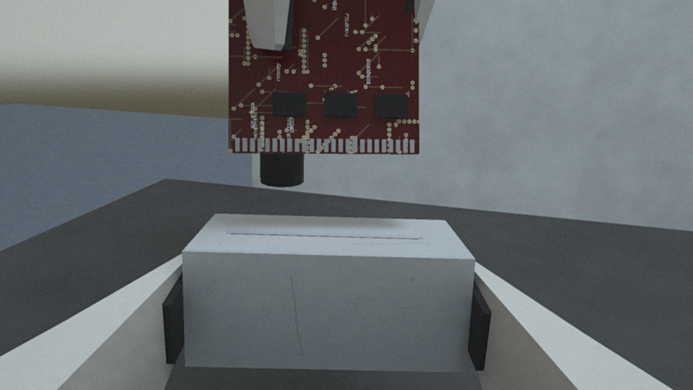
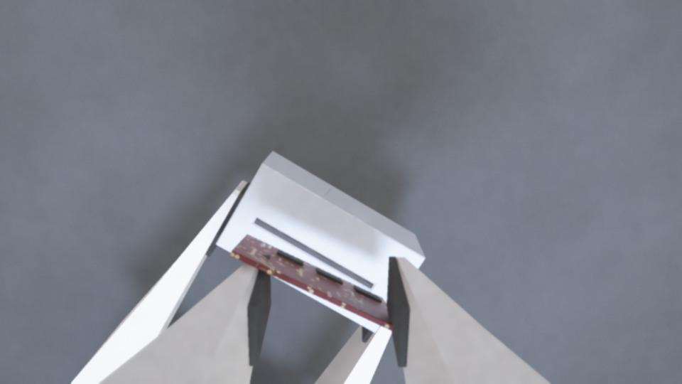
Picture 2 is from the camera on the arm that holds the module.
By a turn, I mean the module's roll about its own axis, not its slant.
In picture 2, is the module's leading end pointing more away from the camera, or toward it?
Away

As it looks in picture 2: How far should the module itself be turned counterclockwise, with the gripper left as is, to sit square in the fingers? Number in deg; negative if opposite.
+25

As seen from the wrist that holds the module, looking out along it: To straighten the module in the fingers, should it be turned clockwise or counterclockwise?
Counterclockwise

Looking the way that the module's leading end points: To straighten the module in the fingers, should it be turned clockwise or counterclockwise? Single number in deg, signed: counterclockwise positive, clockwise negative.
+25
